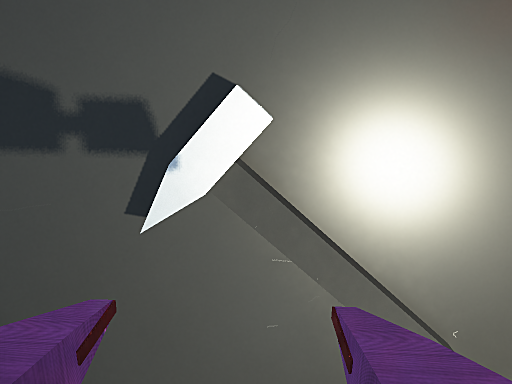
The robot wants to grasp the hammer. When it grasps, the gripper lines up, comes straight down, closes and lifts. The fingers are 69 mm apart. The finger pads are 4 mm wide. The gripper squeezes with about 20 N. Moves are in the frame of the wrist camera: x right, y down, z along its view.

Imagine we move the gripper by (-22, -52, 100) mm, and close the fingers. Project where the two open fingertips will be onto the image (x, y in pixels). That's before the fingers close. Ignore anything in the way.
(146, 166) and (258, 169)

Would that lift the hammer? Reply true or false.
false

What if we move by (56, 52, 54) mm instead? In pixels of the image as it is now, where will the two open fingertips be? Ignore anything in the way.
(279, 377) and (424, 382)

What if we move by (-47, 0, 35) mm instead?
(38, 278) and (202, 283)
